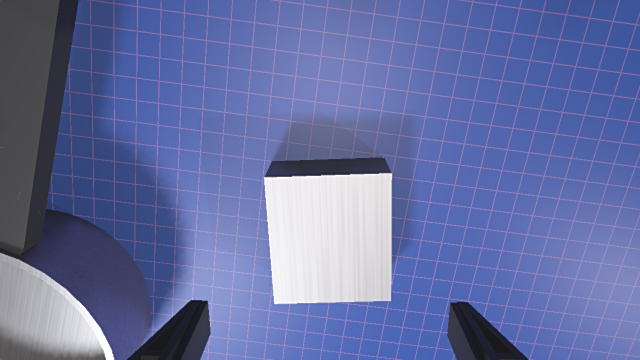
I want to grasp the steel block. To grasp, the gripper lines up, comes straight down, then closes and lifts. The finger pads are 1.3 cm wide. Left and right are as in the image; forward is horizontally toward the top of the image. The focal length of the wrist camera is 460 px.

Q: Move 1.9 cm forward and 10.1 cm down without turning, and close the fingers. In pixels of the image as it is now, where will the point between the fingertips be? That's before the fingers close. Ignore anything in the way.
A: (329, 172)

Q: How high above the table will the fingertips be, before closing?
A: 2.0 cm

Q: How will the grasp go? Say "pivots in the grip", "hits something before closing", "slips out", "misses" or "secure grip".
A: pivots in the grip
